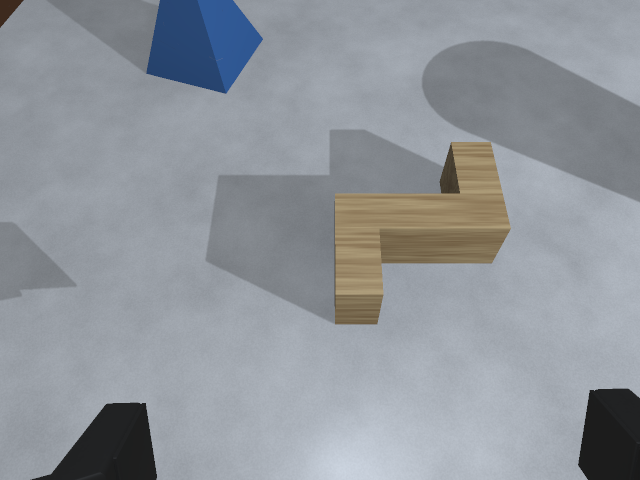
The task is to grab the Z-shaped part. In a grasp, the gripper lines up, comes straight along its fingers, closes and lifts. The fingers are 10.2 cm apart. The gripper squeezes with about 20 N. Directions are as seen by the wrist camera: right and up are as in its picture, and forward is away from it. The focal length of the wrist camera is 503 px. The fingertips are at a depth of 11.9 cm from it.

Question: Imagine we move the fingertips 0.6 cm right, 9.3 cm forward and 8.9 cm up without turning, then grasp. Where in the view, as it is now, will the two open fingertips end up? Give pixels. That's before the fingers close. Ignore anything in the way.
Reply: (239, 140) and (481, 133)

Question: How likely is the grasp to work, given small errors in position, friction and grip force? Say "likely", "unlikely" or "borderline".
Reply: unlikely

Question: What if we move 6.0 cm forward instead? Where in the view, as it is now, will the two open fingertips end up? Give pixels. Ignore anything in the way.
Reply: (208, 373) and (495, 365)

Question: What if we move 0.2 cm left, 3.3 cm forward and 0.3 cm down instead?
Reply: (182, 407) and (520, 397)

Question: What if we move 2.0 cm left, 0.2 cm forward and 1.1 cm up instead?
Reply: (72, 392) and (495, 379)
